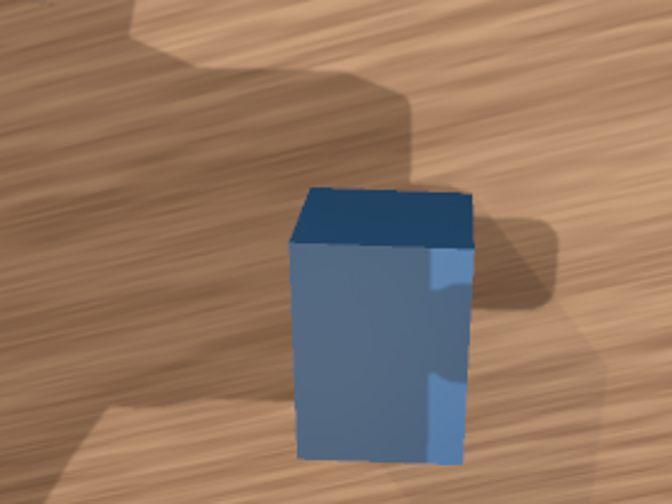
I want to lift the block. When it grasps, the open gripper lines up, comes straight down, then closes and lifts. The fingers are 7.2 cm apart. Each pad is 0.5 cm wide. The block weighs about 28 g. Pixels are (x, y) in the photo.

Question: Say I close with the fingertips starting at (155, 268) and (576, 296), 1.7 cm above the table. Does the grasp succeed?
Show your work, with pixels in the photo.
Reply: Way in: clear.
The fingers overlap it by 0.7 cm from their tips.
Width at the pads: 2.9 cm
Once gripped, the pads press on it head-on.
Weight: about 28 g
Center of mass: (385, 324), 1.1 cm horizontally from the middle of where it's gripped
The pads can hold that.
Answer: Yes
